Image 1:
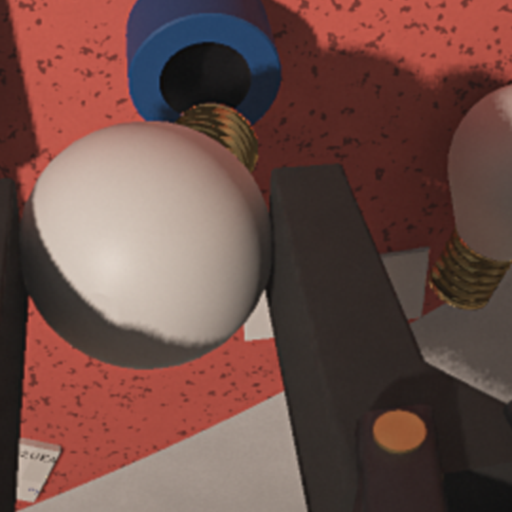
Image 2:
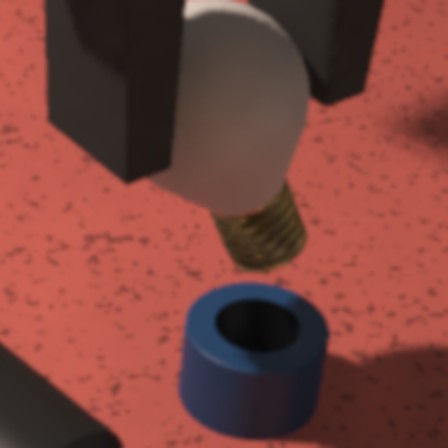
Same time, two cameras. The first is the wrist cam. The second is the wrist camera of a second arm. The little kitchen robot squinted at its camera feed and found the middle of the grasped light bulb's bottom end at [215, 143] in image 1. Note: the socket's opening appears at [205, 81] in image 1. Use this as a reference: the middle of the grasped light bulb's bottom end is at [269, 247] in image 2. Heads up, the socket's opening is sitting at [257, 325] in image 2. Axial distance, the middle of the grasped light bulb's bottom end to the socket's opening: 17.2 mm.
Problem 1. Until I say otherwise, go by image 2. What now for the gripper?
Tilt the grasped light bulb's tail end 23 degrees right and 7 degrees away from the camera, pivoting on its leading end. Then guide it straight in.
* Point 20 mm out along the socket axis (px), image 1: [217, 153]
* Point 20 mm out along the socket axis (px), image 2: [270, 233]
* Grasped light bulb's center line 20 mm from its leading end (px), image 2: [232, 158]
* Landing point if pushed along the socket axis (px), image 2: [257, 325]
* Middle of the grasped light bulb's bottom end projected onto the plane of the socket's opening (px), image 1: [205, 82]
